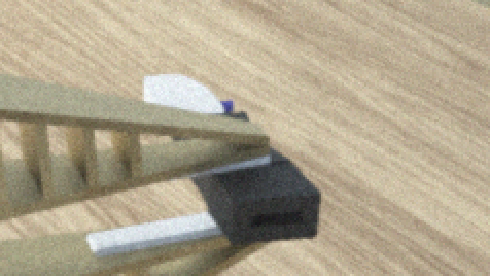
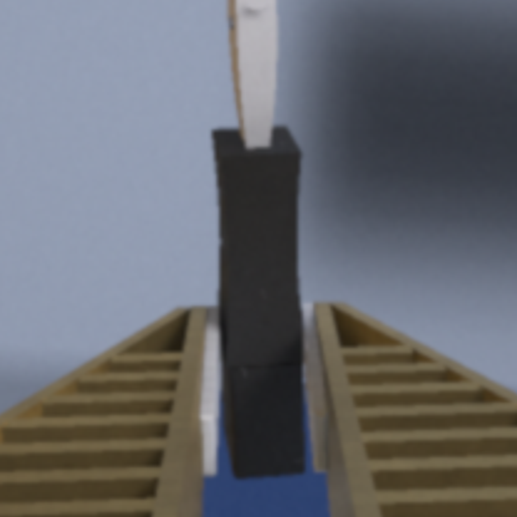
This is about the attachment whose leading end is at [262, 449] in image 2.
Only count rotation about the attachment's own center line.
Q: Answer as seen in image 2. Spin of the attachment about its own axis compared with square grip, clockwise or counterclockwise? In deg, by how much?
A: Counterclockwise, 6°
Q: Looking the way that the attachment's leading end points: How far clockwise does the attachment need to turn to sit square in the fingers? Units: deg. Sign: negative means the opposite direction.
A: 6
